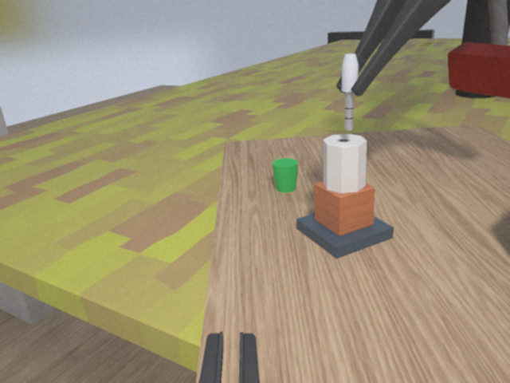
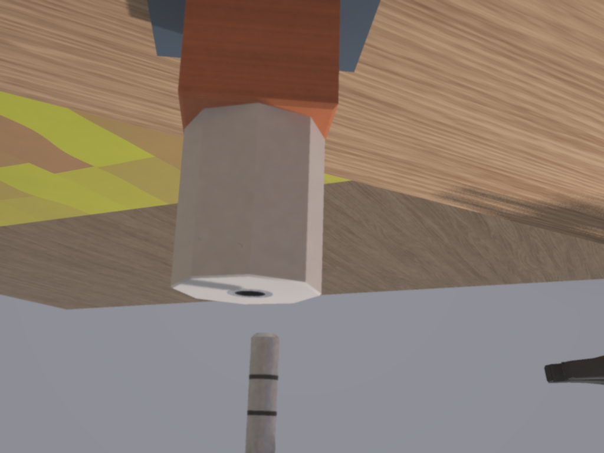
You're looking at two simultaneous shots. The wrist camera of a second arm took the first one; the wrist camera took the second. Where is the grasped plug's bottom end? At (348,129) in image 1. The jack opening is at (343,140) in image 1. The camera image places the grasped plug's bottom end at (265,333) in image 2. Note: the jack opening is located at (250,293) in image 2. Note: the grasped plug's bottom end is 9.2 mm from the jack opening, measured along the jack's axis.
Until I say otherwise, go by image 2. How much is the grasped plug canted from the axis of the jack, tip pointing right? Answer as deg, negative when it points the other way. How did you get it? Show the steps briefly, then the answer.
Tip at (265,333)
20 mm back along its center line: (261,427)
If it were straight, that would be at (261,427)
The difference has a component of 0.0 px right
At about 4.69 px/mm, that's 0.0 / 4.69 = 0.0 mm
Its back end leans asin(0.0 / 20) = 0° that way
Answer: 0

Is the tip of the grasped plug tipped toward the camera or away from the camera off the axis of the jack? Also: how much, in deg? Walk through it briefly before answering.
If it were straight, the grasped plug would be seen about 83° from end-on
It's seen about 83° from end-on
Its back end leans 83 - 83 = 0°
Answer: 0°

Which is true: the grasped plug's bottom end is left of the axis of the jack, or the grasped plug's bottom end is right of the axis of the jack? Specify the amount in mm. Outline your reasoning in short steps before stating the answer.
Tip at (265,333), jack at (250,293)
Gap along the axis ≈ 9.2 mm
Pushed straight in, it lands at (267,292)
Its miss has a component of 17.4 px right
Scale that way ≈ 4.43 px/mm
Offset = 17.4 / 4.43 = 3.9 mm
Answer: 3.9 mm right

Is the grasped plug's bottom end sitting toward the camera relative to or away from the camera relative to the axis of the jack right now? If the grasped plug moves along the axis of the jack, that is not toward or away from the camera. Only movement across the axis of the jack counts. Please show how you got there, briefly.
Image 2: tip at (265,333), jack at (250,293)
Image 1: tip at (348,129), jack at (343,140)
Let g be the gap along the axis, d the offset away from image 2's camera, and s the offset to the right in image 2
s ≈ 3.9 mm
In image 2 it looks 8.8 mm out along the axis: 0.98 g + 0.18 d = 8.8
In image 1 it looks 3.8 mm across the axis (right is positive): -0.76 d + 0.65 s = 3.8
Solving: g = 9.3 mm, d = -1.7 mm
Answer: Toward
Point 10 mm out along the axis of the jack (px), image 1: (343,128)
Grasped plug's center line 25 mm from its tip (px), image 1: (349,97)
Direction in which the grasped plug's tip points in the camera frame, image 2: [0.03, -0.96, 0.28]
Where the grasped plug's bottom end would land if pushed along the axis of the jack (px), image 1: (348,141)

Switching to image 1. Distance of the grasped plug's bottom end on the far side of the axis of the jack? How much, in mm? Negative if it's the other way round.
-1.9

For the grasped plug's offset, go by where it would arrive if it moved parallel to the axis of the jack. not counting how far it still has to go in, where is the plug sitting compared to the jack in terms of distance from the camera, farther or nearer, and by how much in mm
nearer, 1.9 mm
